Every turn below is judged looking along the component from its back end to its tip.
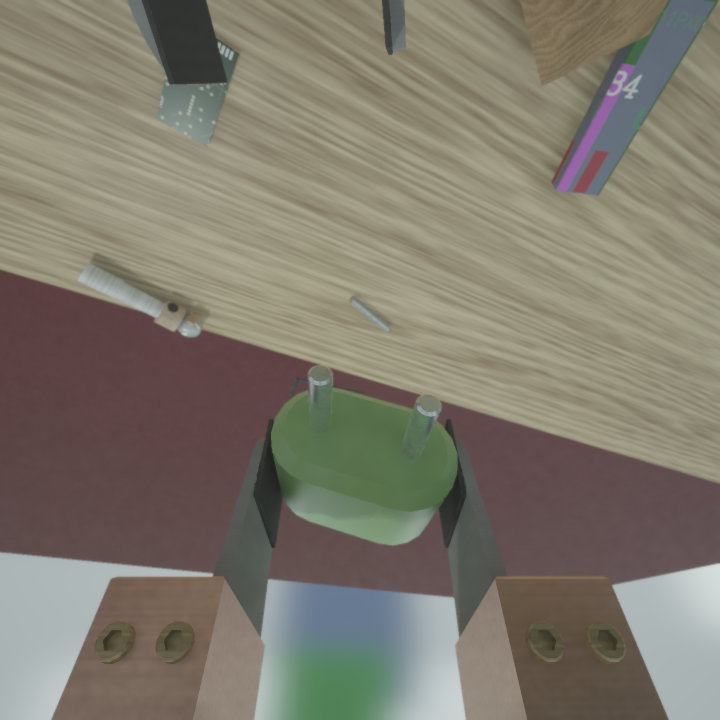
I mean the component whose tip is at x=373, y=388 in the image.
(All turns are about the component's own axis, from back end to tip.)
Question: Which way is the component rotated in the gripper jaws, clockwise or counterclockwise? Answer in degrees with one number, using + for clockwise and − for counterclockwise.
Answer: -16
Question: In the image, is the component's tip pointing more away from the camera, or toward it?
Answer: Toward
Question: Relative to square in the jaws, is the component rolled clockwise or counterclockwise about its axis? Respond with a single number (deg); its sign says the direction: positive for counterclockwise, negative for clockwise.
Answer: 16
